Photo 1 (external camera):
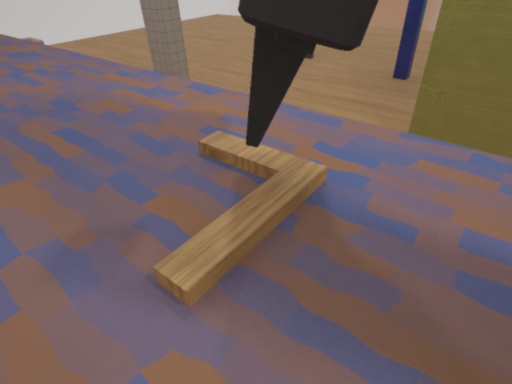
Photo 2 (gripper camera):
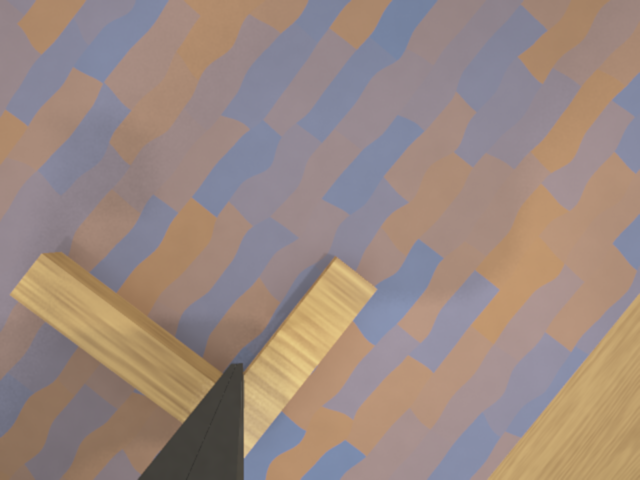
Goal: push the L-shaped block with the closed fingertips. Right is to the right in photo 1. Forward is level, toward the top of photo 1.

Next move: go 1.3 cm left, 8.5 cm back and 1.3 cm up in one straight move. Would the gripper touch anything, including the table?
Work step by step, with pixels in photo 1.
Path of the gripper's tip: (251, 145) to (223, 199)
Height above the table: 3.0 cm to 4.3 cm
Nothing is in the way.
Answer: No.
